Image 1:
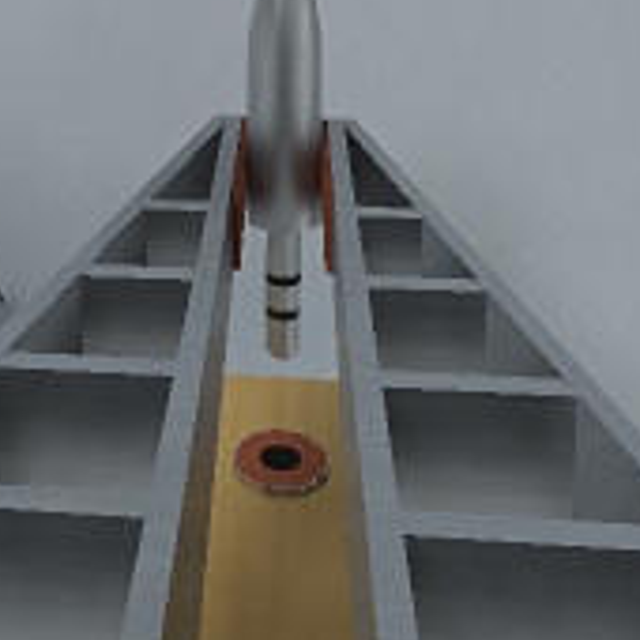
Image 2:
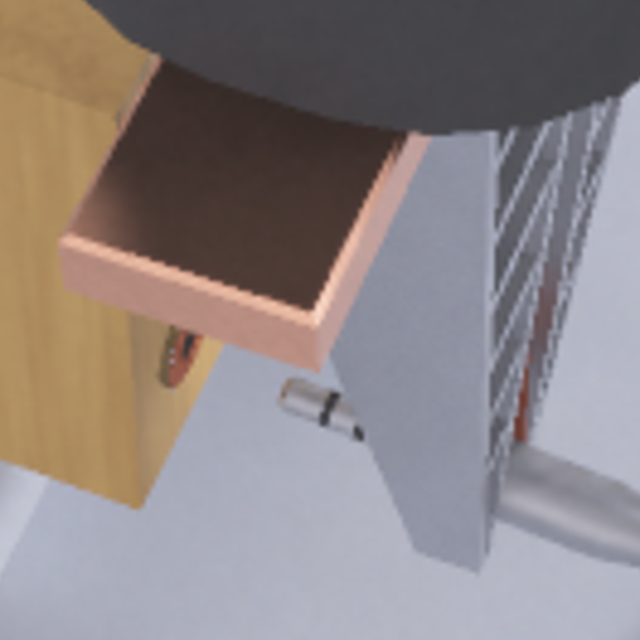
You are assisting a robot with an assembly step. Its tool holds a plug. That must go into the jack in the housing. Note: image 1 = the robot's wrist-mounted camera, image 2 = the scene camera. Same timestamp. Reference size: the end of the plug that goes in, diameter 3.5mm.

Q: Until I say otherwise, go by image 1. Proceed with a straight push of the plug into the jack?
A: Not yet. Swing the plug's tail end 3.8° toward the camera, pivoting on its tip. Shift the plug 2.8 mm toward the camera. Then push it straight in.
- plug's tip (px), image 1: (282,353)
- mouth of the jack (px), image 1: (280,458)
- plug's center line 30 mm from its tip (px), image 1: (284,64)
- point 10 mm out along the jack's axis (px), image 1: (280,364)
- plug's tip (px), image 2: (283,391)
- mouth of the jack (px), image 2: (189,340)
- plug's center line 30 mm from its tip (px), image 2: (582,509)
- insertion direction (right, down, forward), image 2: [-0.93, -0.32, 0.16]
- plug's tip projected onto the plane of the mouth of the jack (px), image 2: (189,357)
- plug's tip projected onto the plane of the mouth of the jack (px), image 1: (282,441)
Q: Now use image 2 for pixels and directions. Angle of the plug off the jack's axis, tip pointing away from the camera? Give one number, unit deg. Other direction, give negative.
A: -3.2
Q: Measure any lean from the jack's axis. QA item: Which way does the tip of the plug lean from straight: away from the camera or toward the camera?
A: The tip leans 3.2° toward the camera.
